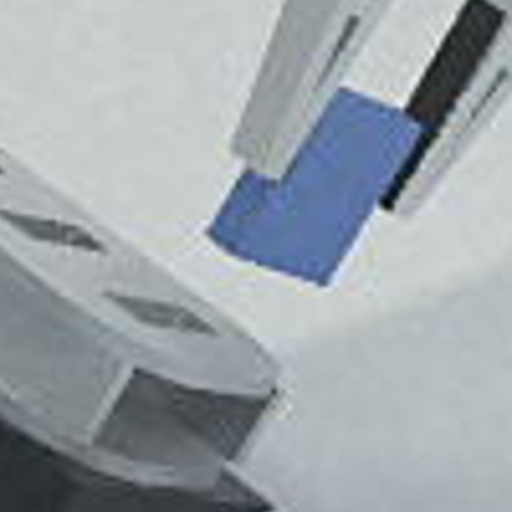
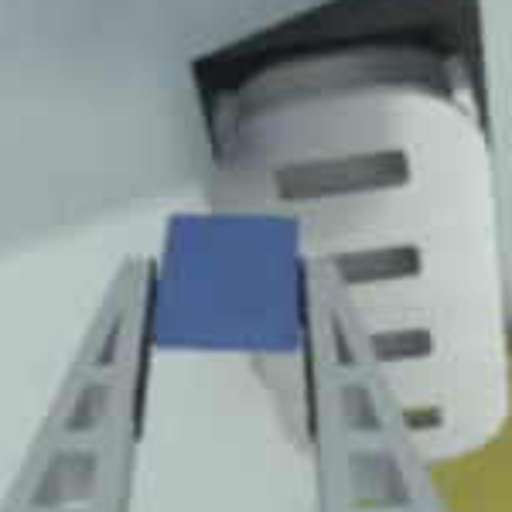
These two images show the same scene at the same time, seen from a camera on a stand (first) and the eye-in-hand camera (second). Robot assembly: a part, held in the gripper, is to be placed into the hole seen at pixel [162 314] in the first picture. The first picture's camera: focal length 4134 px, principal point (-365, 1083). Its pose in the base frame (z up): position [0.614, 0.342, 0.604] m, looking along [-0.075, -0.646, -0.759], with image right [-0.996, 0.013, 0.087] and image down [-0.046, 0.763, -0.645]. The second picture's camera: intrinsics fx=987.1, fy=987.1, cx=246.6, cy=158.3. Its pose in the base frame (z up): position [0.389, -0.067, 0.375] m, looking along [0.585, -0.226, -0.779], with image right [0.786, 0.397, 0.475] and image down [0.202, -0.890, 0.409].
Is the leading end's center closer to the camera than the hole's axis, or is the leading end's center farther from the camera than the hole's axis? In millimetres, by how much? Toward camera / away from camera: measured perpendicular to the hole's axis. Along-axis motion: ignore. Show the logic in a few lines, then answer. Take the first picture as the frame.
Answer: The first picture: leading end at (265, 261), hole at (162, 314)
The second picture: leading end at (233, 230), hole at (342, 176)
Let g be the gap along the axis, d the offset away from the first picture's camera, and s the offset to the right in the first picture
s ≈ 8.3 mm
In the first picture it looks 13.4 mm out along the axis: 0.98 g + 0.2 d = 13.4
In the second picture it looks -19.2 mm across the axis (right is positive): -0.84 d - 0.54 s = -19.2
Solving: g = 10.1 mm, d = 17.5 mm
Final answer: 17.5 mm farther
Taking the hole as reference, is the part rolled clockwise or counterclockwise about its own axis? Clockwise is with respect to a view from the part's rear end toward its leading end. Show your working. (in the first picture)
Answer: Across its leading end, its midline runs from (250, 249) to (280, 273)
Matched to the hole, that would run from (247, 248) to (283, 274)
So it's rolled about 11° clockwise
Final answer: clockwise
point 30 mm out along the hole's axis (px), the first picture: (278, 121)
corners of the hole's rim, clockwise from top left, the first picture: (97, 290), (184, 306), (226, 337), (139, 322)
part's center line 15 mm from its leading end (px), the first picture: (322, 167)
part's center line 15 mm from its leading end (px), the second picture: (229, 288)
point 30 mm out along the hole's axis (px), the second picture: (350, 290)
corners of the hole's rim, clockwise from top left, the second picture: (272, 167), (406, 147), (411, 184), (280, 203)
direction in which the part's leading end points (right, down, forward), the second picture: [0.04, -0.56, 0.83]
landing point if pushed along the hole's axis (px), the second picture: (236, 195)
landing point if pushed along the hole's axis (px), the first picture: (227, 323)
